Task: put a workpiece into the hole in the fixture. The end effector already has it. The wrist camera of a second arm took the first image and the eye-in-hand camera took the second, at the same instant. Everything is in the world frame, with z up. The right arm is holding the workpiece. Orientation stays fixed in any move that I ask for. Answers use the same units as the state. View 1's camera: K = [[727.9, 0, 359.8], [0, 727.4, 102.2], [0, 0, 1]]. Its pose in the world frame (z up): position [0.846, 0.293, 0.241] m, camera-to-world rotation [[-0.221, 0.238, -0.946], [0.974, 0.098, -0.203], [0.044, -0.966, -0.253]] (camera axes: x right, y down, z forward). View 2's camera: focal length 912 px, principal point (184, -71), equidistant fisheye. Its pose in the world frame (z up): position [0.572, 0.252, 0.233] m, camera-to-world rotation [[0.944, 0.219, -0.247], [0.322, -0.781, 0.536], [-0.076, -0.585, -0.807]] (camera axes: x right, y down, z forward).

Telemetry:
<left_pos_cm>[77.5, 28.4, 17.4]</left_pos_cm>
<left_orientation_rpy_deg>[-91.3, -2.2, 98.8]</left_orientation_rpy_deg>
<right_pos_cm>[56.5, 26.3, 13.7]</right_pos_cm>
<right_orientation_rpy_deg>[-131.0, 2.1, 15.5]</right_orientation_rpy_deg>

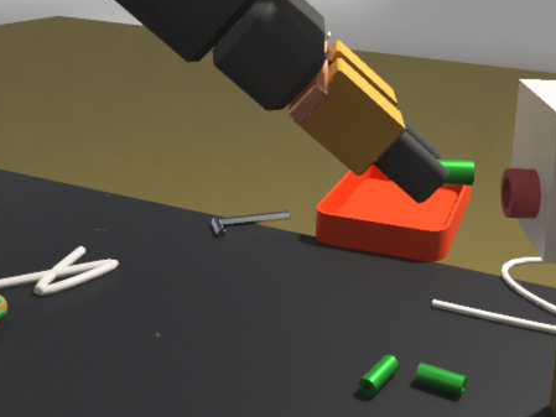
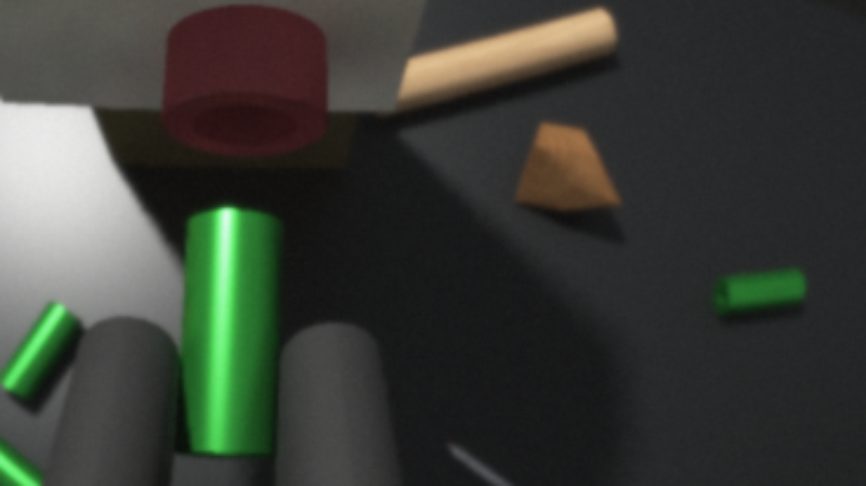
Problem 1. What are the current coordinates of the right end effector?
[56.5, 26.3, 13.7]
